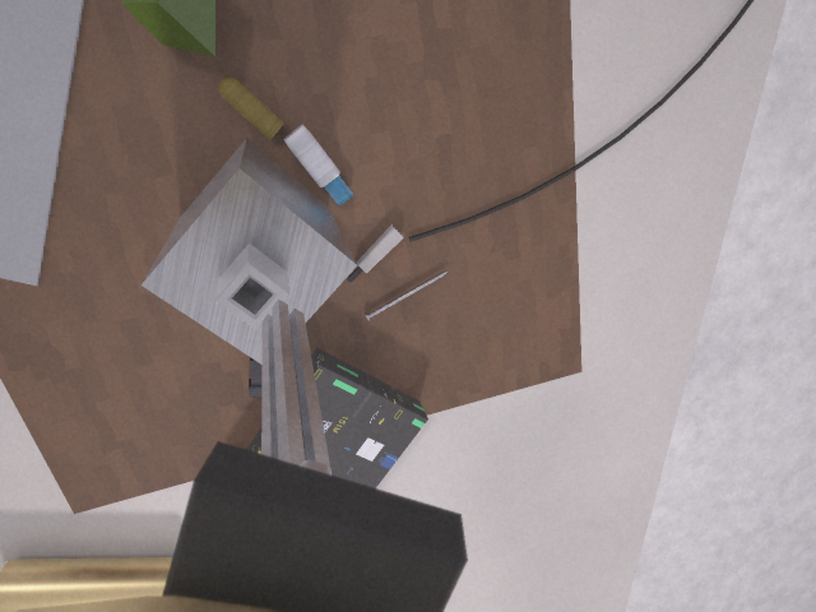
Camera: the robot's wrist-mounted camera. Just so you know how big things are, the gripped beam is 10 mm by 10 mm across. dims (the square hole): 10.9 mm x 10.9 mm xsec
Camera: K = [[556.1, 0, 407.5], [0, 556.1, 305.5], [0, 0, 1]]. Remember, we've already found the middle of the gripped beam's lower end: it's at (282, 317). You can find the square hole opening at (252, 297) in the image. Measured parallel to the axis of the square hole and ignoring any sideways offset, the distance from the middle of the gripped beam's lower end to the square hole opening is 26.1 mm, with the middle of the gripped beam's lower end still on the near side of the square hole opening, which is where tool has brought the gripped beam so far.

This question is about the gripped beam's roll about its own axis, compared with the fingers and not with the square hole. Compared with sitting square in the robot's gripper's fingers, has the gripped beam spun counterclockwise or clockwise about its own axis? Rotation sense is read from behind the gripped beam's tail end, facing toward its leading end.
Clockwise

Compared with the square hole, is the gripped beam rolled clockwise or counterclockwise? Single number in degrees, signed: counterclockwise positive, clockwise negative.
7

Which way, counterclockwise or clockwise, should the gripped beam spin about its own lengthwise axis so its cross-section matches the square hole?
Clockwise
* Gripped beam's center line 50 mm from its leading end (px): (289, 393)

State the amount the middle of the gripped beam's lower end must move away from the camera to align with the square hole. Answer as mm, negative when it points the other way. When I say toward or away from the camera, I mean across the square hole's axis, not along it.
2.5
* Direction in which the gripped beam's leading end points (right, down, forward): [-0.24, -0.37, 0.90]
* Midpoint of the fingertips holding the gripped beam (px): (302, 504)
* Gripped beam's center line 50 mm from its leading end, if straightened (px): (289, 393)
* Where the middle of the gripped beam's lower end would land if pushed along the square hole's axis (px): (280, 291)
